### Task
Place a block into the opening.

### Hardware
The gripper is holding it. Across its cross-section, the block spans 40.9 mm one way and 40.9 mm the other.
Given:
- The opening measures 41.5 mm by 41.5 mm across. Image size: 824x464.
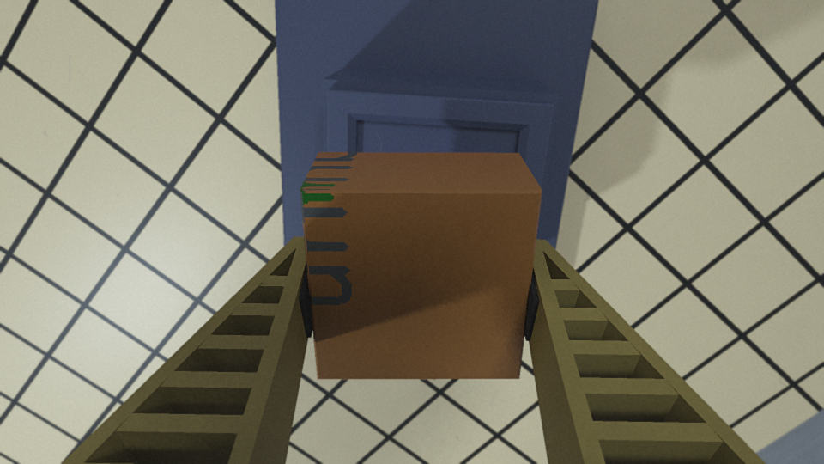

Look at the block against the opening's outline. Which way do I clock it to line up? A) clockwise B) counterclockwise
A
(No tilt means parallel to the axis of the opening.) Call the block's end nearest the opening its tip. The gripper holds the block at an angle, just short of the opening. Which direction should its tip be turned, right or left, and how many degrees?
Right, 3 degrees
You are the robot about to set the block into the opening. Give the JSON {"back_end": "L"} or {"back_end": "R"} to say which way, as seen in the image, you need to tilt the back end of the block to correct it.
{"back_end": "L"}
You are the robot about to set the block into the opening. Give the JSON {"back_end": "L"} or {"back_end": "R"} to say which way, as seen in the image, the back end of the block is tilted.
{"back_end": "R"}
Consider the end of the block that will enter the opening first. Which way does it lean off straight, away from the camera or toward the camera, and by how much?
Toward the camera, 4°
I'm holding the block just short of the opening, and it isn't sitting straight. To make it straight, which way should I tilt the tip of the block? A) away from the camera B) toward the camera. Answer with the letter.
A
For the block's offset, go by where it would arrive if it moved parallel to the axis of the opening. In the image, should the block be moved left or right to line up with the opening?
Right
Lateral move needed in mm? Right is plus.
3 mm
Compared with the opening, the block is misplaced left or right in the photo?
Left
